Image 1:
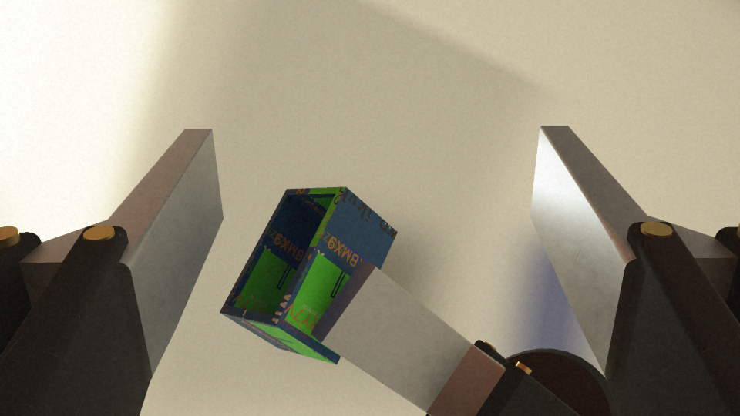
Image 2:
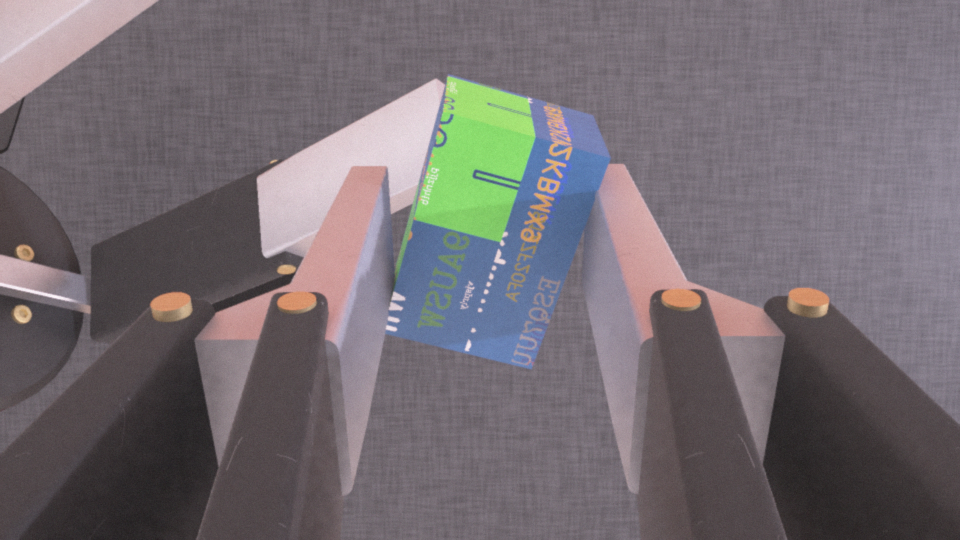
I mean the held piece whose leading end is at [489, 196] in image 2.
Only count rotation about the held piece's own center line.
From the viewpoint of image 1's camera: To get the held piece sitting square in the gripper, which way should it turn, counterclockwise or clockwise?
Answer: Clockwise
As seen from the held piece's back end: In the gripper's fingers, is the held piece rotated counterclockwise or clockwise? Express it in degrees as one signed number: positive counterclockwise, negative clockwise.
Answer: -17
